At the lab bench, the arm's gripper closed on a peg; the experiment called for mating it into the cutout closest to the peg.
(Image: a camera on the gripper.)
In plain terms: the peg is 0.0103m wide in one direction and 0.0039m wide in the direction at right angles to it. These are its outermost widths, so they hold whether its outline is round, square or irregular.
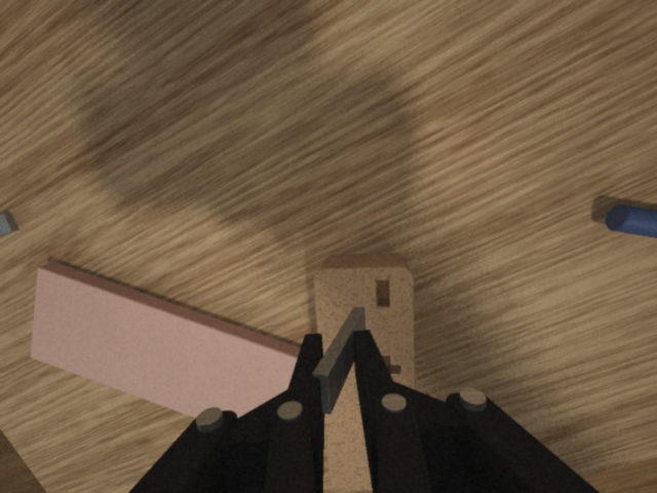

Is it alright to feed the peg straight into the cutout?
Not yet. Tilt the peg's rear end 11.0° right, pivoting on its tip. Move the peg 9 mm right and 3 mm toward the camera. Then slide it straight in.
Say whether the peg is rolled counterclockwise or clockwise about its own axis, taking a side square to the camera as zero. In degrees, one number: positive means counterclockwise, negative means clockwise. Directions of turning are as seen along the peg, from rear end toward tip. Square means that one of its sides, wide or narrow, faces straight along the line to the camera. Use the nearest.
27.7
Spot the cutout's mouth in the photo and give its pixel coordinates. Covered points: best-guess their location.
[383, 293]
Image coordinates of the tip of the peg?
[360, 320]
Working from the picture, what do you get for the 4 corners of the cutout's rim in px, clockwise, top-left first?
[376, 280], [389, 280], [390, 306], [377, 307]
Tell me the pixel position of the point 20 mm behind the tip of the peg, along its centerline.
[344, 349]
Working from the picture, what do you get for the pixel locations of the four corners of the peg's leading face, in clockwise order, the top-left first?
[354, 306], [364, 307], [366, 333], [355, 332]
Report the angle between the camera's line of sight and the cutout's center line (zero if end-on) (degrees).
20.6
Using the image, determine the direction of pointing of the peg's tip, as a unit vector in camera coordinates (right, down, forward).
[0.30, -0.19, 0.93]
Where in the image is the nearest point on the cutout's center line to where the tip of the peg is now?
[385, 313]
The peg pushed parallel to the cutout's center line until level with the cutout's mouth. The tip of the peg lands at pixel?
[361, 299]
